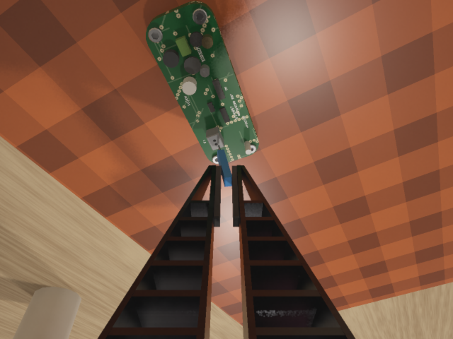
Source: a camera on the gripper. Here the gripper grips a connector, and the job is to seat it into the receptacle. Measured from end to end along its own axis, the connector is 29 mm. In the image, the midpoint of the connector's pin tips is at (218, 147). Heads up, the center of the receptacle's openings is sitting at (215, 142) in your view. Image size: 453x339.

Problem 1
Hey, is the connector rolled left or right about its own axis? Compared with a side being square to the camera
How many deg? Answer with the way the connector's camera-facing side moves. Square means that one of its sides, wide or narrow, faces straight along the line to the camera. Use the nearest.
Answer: Unclear from this view: somewhere between 7° right and 50° right. I'd look again from closer, or from another side.

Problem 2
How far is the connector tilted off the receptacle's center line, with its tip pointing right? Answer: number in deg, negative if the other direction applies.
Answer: -7

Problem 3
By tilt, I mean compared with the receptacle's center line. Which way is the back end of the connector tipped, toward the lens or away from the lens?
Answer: Toward the lens

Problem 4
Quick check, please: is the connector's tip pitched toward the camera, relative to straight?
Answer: No

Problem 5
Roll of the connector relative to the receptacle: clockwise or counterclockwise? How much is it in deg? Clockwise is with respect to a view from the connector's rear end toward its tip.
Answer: Hard to tell from this view: somewhere between 50° clockwise and 6° clockwise. A closer look or another angle would help.

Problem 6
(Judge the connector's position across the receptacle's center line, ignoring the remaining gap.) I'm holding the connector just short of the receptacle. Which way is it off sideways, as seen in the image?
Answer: Right.

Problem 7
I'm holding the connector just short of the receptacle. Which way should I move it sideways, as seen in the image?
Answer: Left.

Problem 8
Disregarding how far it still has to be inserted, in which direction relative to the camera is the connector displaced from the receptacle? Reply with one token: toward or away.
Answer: away

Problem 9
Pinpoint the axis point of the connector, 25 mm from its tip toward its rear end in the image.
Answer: (227, 176)

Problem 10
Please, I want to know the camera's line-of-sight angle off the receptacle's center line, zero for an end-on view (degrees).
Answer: 35°

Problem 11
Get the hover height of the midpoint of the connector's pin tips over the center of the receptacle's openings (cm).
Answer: 0.23 cm

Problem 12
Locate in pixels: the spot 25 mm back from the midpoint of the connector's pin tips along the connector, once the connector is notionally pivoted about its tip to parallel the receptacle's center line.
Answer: (220, 179)

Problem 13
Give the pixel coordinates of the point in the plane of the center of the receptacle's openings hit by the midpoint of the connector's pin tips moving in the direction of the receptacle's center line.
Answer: (218, 145)
